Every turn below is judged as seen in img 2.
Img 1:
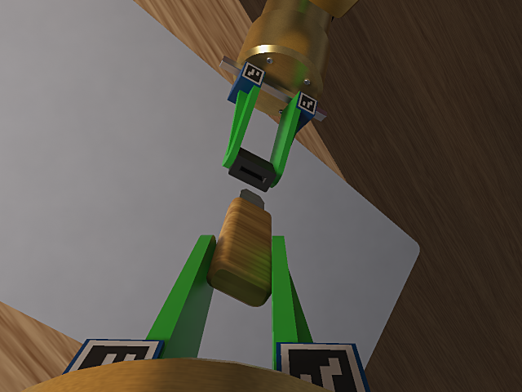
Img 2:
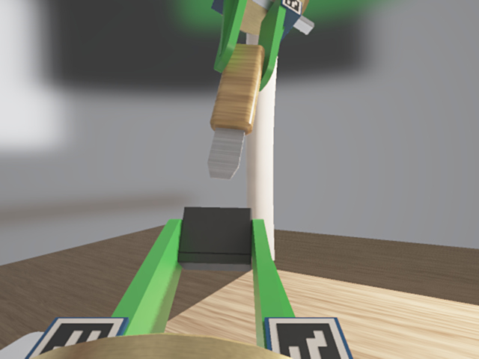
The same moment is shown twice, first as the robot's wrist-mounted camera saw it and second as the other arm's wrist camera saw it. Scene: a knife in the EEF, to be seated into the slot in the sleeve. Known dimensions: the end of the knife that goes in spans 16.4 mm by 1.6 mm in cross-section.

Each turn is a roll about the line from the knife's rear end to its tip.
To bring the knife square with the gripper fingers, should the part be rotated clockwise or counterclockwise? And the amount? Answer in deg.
30° clockwise
